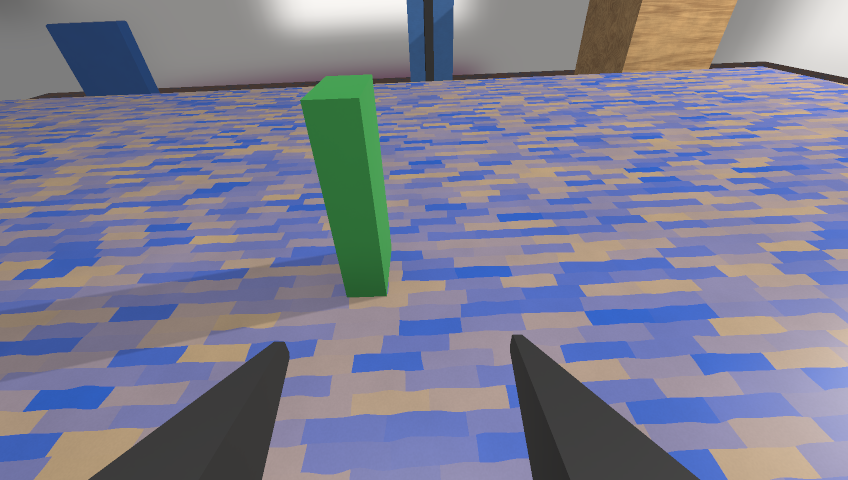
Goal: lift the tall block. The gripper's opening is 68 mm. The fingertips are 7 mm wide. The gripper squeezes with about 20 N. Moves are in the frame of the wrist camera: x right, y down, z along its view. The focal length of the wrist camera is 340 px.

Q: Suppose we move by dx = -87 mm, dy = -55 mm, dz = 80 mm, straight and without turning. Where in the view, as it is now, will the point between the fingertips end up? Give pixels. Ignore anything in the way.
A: (247, 196)

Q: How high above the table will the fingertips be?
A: 54 mm

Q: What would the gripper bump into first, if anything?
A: The tall block

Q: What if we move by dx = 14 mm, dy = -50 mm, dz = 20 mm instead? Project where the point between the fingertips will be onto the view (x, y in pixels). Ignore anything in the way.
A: (440, 189)

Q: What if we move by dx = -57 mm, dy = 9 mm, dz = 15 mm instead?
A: (237, 357)

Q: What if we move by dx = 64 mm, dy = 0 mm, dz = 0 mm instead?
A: (609, 344)
